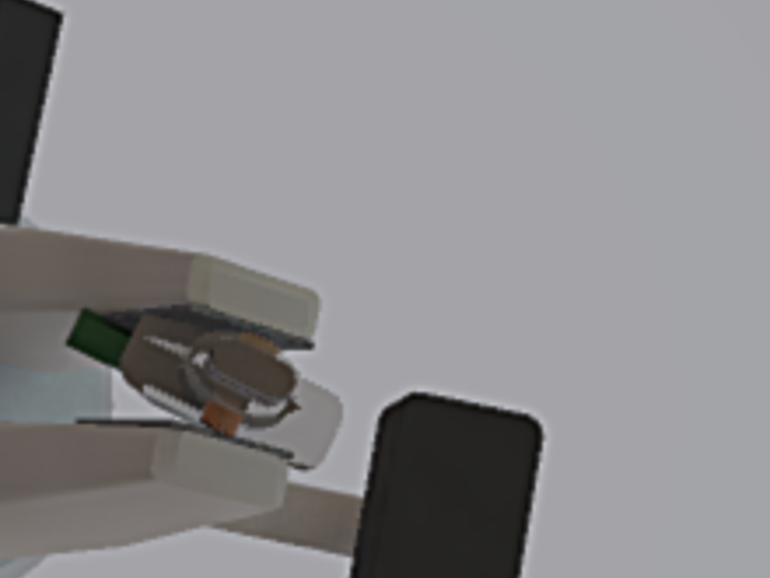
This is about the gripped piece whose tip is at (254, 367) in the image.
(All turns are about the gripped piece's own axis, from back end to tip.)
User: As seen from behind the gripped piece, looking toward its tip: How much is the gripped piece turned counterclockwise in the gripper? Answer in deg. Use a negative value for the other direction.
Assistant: 15
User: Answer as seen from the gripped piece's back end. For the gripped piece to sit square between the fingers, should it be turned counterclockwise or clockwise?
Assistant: Clockwise
